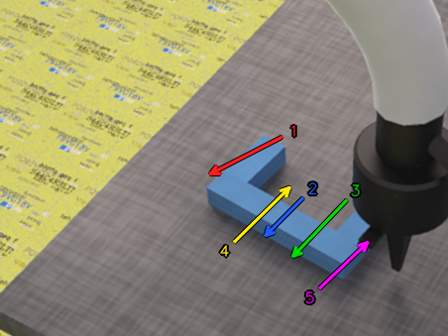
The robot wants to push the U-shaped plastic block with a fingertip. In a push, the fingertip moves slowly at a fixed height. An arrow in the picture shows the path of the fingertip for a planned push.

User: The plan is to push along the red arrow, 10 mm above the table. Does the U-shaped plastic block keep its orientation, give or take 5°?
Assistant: No.

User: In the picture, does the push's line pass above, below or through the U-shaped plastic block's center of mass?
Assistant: Above it

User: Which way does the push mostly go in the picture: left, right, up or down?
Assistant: left

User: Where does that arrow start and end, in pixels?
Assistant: From (281, 137) to (210, 173)
